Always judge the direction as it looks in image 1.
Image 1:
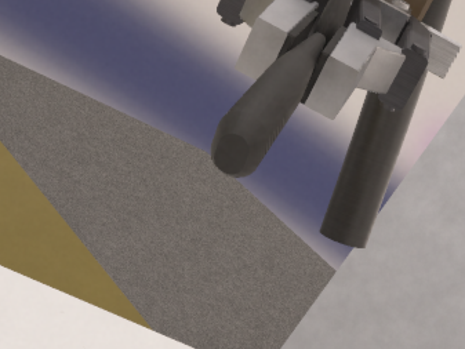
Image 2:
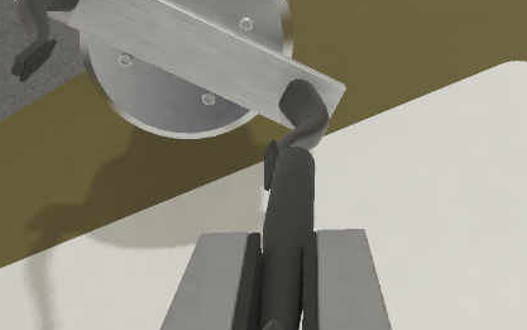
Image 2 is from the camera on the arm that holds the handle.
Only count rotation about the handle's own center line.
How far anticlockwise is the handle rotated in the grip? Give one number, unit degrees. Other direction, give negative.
5

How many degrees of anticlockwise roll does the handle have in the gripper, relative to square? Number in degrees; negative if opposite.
5
